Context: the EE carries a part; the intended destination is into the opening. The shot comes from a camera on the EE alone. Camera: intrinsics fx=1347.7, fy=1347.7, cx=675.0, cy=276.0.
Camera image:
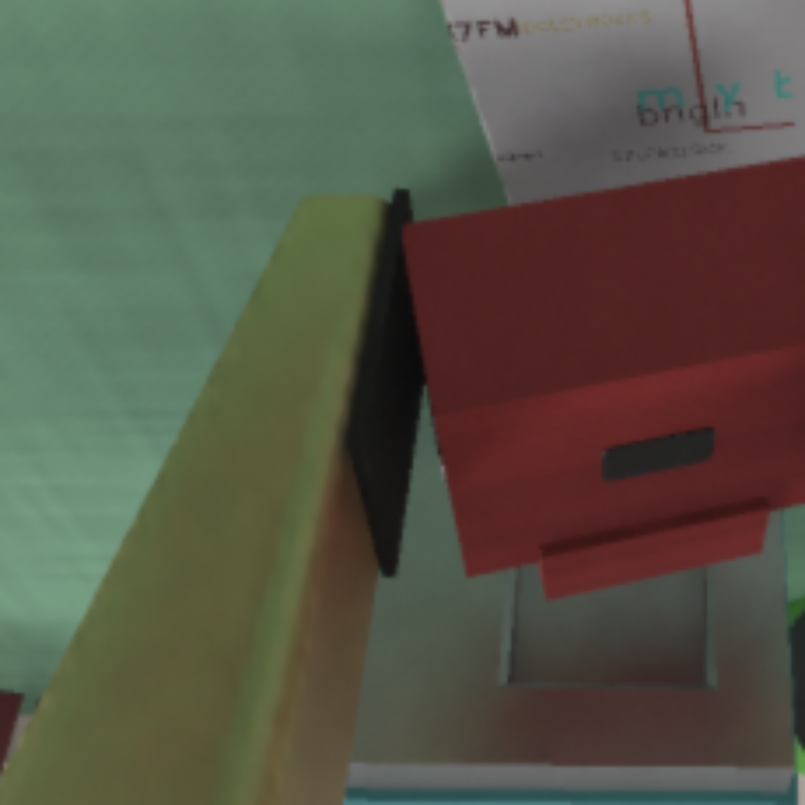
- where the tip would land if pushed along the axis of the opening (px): (627, 582)
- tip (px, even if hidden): (629, 485)
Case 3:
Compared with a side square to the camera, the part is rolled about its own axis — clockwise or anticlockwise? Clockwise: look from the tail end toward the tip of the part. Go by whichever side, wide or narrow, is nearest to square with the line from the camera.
anticlockwise
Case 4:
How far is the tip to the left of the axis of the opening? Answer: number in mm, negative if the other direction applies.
-1.7
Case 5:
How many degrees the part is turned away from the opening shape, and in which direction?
14° counterclockwise
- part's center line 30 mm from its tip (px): (634, 280)
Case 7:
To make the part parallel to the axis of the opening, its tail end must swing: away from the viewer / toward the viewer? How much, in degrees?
0°
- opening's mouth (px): (610, 586)
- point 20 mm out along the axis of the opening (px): (610, 490)
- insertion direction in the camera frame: [-0.04, 0.60, 0.80]
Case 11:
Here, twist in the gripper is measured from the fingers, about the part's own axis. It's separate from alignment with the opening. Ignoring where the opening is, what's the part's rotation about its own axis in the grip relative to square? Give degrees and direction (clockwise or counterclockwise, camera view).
14° counterclockwise
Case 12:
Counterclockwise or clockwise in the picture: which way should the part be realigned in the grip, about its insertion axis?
clockwise
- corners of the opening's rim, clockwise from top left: (520, 498), (705, 501), (708, 681), (507, 679)
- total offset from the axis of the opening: 1.7 mm
